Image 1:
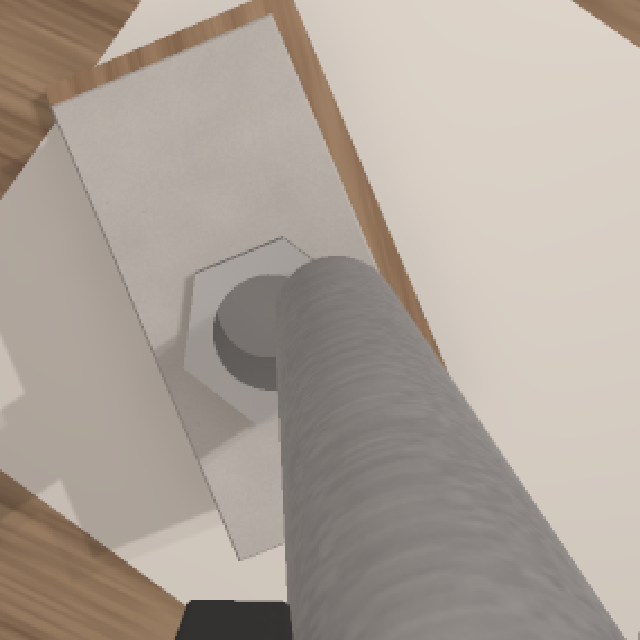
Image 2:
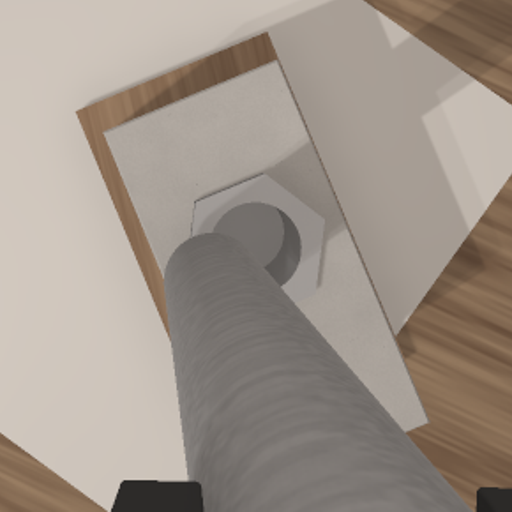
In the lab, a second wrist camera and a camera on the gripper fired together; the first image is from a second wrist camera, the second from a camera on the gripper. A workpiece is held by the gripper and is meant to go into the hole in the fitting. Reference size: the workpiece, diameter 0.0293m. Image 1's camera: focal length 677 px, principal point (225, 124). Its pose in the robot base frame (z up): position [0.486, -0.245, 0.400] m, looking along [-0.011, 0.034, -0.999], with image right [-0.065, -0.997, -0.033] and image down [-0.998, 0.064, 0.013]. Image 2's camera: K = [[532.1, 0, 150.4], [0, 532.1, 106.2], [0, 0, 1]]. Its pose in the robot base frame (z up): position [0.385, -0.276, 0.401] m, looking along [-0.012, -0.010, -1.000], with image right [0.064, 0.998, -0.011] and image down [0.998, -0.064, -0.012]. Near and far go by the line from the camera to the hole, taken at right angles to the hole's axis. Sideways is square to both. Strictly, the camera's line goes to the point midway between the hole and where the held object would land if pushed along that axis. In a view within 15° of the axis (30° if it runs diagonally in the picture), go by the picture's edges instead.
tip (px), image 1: (336, 317)
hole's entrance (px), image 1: (271, 332)
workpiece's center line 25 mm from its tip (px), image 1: (349, 357)
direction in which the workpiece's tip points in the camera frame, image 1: [0.06, -0.04, 1.00]
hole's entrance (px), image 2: (255, 248)
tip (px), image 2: (212, 281)
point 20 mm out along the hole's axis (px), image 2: (268, 266)
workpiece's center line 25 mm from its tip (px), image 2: (224, 310)
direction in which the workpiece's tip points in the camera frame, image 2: [-0.01, 0.04, 1.00]
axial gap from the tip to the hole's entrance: 10.9 mm
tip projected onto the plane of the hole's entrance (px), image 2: (208, 271)
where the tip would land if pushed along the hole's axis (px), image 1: (330, 304)

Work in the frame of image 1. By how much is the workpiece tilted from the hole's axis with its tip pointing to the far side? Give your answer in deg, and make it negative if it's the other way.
-1

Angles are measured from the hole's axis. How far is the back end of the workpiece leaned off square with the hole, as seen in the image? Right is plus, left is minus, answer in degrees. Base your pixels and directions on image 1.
-2°

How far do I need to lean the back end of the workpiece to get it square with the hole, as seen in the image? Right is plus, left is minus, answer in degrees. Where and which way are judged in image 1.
2°

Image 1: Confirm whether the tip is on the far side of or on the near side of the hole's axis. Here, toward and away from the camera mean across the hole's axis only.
near side

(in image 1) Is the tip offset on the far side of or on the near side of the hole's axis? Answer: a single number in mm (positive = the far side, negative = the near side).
-3.3

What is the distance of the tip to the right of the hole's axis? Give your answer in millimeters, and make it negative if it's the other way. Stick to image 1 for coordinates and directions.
16.4

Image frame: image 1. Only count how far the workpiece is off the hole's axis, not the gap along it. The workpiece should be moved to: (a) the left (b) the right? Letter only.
a

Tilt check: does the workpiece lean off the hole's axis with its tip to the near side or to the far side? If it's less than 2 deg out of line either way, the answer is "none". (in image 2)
none
